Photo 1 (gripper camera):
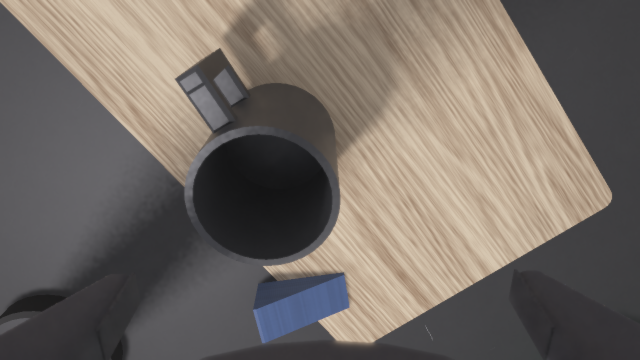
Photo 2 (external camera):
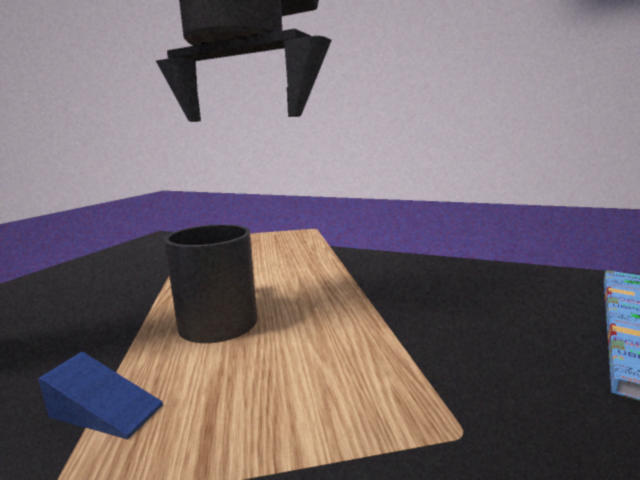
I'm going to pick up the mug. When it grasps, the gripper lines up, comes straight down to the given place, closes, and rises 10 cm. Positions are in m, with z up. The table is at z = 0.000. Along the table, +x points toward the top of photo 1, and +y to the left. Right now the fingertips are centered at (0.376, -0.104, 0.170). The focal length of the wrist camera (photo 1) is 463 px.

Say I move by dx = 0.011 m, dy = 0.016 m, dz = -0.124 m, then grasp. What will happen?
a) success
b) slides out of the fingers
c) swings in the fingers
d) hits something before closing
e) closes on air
a

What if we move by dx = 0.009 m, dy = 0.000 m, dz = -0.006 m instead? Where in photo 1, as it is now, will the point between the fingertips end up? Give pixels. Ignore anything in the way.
(324, 241)
